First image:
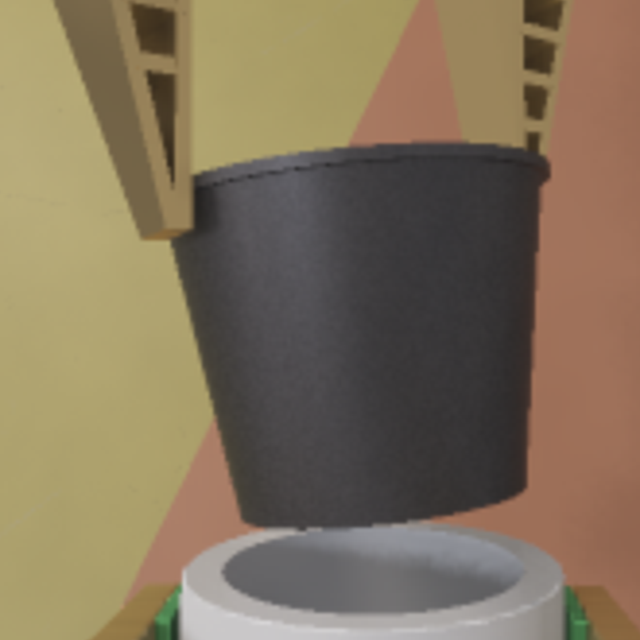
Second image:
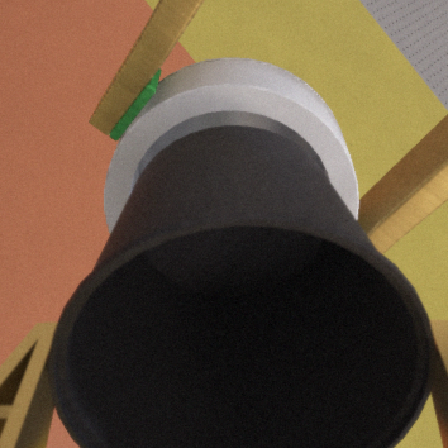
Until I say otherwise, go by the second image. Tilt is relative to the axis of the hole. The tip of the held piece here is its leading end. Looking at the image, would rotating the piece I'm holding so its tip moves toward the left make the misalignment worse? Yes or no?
Yes

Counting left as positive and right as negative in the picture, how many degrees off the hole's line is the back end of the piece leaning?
-3°

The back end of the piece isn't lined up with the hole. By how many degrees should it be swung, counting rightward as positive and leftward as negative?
-3°

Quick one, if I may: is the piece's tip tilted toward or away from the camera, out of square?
Toward

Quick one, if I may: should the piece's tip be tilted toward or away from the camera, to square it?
Away

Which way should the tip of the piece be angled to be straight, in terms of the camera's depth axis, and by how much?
Away from the camera, 7°

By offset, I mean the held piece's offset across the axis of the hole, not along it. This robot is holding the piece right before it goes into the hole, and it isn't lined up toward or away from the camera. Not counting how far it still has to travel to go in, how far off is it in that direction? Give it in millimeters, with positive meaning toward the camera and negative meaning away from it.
+3.0 mm

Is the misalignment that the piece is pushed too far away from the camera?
No
